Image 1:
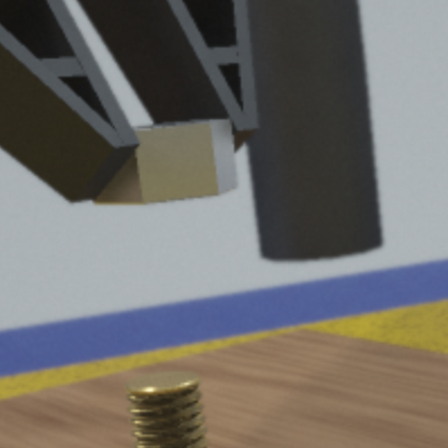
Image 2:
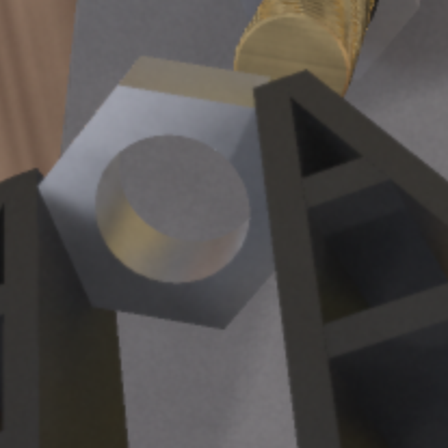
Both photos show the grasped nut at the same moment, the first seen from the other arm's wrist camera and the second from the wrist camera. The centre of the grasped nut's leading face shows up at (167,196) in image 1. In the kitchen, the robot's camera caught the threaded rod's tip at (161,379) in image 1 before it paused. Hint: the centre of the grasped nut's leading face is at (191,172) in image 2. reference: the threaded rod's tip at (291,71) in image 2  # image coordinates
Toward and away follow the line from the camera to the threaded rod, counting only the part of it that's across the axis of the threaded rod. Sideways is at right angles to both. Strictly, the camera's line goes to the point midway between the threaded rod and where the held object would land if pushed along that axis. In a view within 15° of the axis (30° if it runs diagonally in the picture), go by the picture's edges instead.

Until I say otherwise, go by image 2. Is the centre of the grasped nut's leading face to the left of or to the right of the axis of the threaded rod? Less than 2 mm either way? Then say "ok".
left
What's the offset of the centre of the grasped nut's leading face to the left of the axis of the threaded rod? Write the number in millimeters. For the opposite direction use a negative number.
4.2
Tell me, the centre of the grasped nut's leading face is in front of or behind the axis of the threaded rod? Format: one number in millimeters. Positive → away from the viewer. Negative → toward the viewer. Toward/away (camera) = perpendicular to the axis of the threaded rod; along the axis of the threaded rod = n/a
4.5
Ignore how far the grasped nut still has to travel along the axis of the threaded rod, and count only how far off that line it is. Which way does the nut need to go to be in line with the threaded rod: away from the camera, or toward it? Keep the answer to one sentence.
It needs to go toward the camera.
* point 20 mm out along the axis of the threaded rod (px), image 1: (142,248)
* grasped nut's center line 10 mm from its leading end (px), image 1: (157,127)
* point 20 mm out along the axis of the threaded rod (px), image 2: (267,126)
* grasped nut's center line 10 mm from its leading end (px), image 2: (172,209)
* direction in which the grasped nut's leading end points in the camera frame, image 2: [0.13, -0.32, 0.94]
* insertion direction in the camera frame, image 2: [0.13, -0.32, 0.94]
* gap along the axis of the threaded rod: 26.8 mm
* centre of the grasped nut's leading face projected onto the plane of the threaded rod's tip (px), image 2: (234,91)
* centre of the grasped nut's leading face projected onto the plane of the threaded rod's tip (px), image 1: (191,370)
